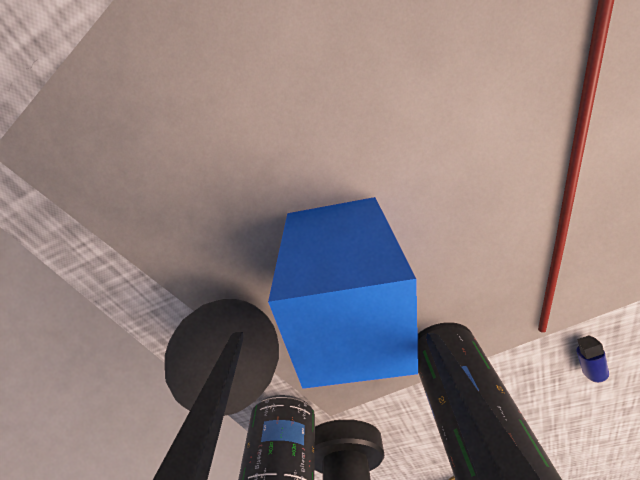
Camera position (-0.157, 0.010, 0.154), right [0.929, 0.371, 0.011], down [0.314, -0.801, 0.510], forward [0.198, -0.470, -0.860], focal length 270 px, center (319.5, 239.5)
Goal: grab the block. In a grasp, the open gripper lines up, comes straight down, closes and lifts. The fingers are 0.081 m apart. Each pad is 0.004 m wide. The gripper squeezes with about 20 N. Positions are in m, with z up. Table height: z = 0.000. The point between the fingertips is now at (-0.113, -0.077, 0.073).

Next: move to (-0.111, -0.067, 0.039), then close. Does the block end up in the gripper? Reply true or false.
true

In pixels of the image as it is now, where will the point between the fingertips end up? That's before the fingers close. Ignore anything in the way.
(344, 271)
